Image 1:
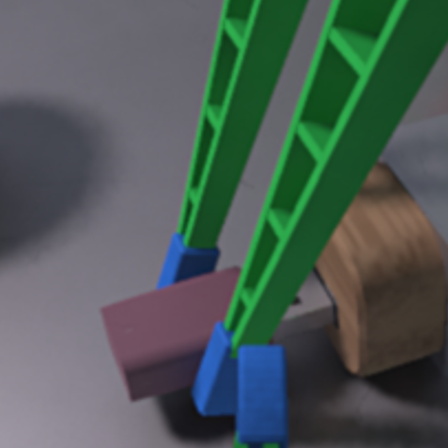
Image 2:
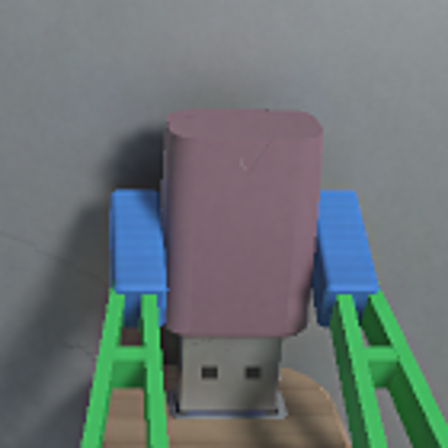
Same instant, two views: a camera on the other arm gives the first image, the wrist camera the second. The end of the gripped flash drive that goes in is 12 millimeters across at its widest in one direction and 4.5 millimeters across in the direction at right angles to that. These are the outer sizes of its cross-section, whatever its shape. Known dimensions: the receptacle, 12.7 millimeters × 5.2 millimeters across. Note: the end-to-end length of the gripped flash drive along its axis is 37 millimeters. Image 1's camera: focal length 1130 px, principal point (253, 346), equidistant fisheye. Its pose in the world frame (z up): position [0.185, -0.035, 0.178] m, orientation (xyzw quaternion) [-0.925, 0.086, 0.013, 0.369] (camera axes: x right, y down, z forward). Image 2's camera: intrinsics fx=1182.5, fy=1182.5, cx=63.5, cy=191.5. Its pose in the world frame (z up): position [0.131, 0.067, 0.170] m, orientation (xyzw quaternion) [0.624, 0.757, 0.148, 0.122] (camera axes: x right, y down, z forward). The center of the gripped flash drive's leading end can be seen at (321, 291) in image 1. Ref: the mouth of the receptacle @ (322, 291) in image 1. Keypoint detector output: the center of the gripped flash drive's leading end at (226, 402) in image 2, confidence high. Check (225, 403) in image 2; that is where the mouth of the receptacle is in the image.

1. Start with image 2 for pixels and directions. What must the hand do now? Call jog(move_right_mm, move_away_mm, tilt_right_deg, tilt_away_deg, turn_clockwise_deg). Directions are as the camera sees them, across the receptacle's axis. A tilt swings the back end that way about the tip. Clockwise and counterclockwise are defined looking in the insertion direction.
jog(0.0, 0.0, 0, 0, 0)
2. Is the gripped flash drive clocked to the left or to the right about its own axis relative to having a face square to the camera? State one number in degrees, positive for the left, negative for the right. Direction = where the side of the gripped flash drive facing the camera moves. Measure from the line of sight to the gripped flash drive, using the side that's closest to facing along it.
-9
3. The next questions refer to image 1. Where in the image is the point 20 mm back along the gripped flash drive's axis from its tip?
(211, 325)
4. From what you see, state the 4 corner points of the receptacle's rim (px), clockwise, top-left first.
(308, 257), (336, 304), (337, 325), (310, 278)
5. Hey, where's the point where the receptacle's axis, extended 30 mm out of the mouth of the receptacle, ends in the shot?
(155, 343)
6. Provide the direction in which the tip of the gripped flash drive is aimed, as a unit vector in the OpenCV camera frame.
[0.94, -0.30, 0.17]
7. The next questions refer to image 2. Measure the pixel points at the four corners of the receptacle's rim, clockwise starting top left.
(173, 393), (272, 393), (279, 415), (176, 415)
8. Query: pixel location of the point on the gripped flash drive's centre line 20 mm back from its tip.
(235, 258)
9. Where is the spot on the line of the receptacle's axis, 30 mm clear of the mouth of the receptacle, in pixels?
(239, 180)
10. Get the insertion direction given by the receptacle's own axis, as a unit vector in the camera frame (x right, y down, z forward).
[0.00, 0.93, 0.38]
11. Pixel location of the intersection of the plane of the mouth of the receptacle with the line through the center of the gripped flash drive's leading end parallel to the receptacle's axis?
(226, 403)
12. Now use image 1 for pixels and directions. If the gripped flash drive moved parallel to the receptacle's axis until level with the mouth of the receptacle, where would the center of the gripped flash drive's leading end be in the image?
(322, 290)
